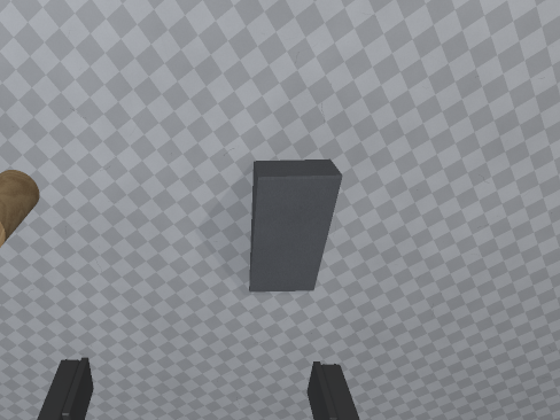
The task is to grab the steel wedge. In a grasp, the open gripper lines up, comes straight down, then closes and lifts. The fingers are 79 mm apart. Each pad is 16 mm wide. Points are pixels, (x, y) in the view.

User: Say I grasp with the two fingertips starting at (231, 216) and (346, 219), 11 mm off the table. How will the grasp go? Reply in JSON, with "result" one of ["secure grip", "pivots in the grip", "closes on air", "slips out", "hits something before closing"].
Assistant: {"result": "secure grip"}
